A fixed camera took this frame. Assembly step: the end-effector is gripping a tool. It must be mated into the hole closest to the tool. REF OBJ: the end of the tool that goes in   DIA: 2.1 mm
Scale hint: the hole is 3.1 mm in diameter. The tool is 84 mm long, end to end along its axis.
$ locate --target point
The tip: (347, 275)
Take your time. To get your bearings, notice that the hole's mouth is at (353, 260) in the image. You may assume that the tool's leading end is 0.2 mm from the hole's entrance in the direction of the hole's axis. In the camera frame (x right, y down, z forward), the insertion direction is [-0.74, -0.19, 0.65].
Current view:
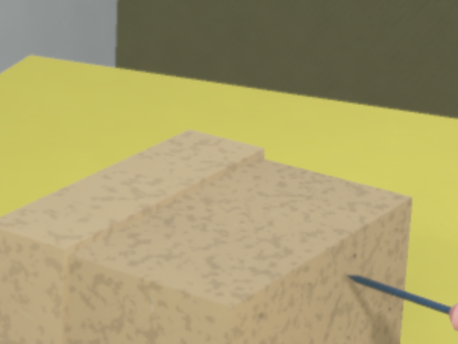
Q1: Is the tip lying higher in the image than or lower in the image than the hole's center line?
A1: lower

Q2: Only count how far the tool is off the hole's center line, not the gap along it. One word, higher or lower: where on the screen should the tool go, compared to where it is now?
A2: higher

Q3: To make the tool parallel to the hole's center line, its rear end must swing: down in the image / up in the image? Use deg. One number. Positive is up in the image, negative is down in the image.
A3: 2

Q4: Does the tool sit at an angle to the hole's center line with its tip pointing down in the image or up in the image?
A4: up
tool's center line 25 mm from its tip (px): (436, 306)
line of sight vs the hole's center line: 66 degrees
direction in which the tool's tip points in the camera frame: [-0.67, -0.21, 0.71]
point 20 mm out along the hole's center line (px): (428, 281)
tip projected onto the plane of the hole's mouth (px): (346, 275)
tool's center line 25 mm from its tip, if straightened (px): (441, 303)
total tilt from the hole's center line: 6 degrees
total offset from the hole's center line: 4.4 mm
